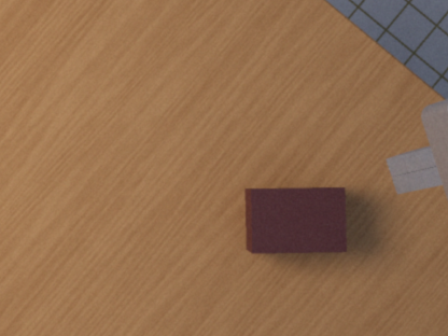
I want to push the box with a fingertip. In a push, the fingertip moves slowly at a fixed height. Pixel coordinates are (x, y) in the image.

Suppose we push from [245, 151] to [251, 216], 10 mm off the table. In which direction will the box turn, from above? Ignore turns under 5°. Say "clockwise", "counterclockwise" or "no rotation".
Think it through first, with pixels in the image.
In the image, it goes mostly down.
The center of mass is at [294, 219].
The push's line passes left of the center of mass.
Pushing down, left of the center of mass, turns it counterclockwise.
Answer: counterclockwise
